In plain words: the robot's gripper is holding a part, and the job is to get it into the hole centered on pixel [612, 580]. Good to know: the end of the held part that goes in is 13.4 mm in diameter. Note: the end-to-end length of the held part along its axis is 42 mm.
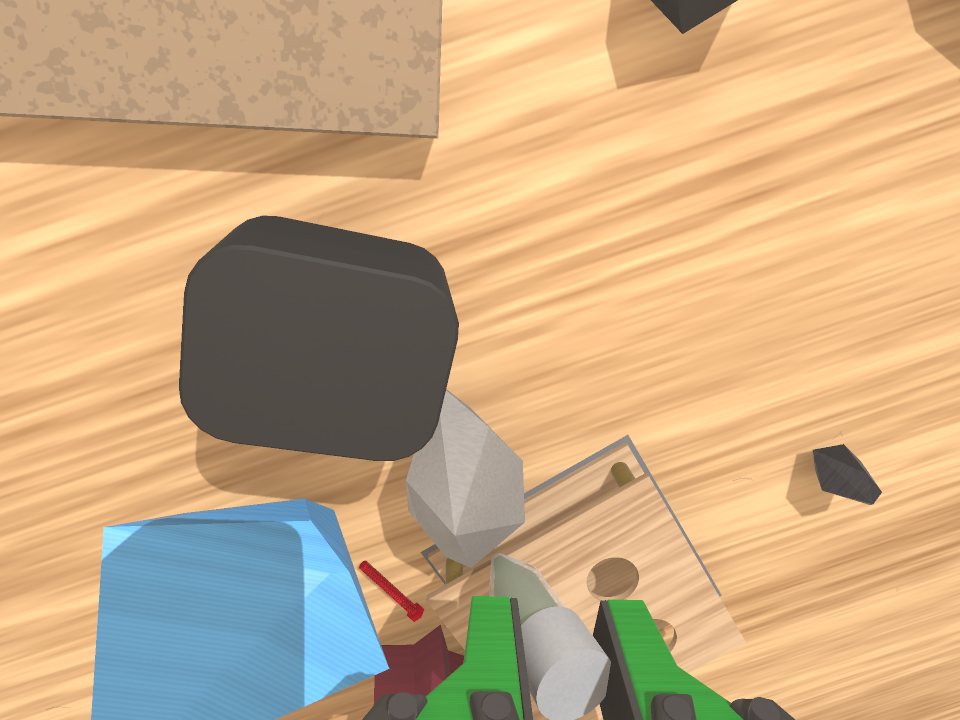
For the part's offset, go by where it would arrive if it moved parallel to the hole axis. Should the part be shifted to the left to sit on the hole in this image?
No
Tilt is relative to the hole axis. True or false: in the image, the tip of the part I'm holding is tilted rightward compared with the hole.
False
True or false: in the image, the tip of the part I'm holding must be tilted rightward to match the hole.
True
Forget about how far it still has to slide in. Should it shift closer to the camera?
No
